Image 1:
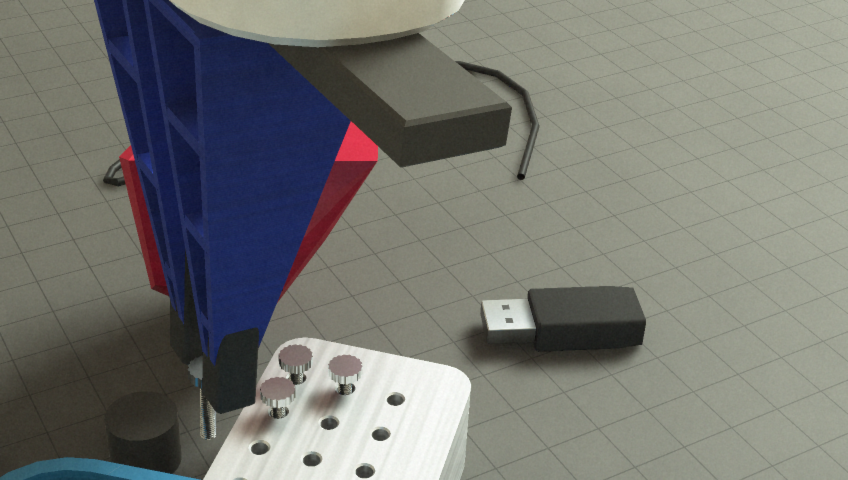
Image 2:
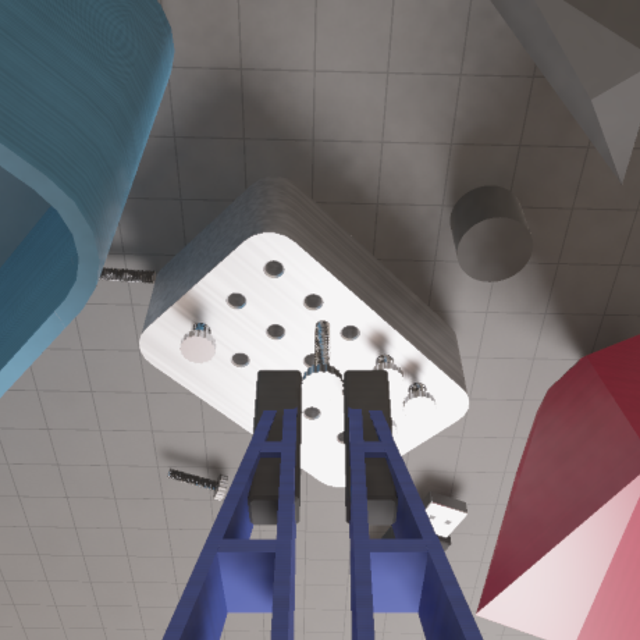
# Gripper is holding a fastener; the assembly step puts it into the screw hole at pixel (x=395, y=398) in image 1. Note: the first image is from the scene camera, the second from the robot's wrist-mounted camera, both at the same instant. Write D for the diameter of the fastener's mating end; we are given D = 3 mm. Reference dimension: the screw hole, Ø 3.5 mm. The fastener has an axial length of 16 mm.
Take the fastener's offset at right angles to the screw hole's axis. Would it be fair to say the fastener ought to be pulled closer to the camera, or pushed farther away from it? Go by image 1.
pushed
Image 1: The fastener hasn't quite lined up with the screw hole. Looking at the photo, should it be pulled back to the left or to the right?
It should be pulled back to the right.
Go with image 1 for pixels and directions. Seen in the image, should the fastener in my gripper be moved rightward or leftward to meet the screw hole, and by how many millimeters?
Rightward, 36.7 mm
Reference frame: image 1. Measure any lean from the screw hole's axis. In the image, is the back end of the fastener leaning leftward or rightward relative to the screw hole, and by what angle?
Rightward, 3°
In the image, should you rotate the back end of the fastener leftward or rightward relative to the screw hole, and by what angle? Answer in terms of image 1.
Leftward, 3°
